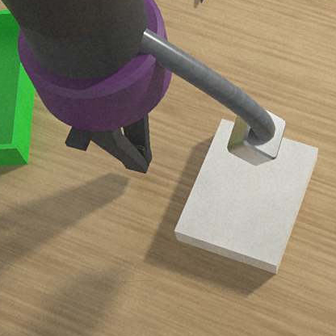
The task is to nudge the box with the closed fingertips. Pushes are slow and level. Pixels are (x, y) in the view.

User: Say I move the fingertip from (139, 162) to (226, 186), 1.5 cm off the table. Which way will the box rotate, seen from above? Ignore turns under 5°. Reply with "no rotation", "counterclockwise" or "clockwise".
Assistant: no rotation
